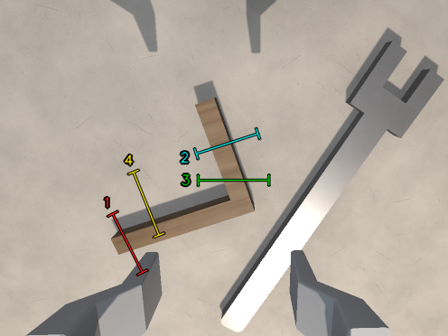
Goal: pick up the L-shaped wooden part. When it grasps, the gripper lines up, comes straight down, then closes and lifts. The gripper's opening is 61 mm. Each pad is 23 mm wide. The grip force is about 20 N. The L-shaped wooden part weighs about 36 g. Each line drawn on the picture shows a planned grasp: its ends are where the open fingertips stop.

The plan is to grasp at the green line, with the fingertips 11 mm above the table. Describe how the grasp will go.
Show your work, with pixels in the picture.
Open fingertips: (198, 180) and (268, 180)
Way in: clear.
The fingers overlap it by 6 mm from their tips.
Width at the pads: 23 mm
Once gripped, the pads press on it head-on.
Weight: about 36 g
Center of mass: (199, 193), 34 mm horizontally from the middle of where it's gripped
The pads can hold that.
Answer: It's held firmly, and lifts cleanly.
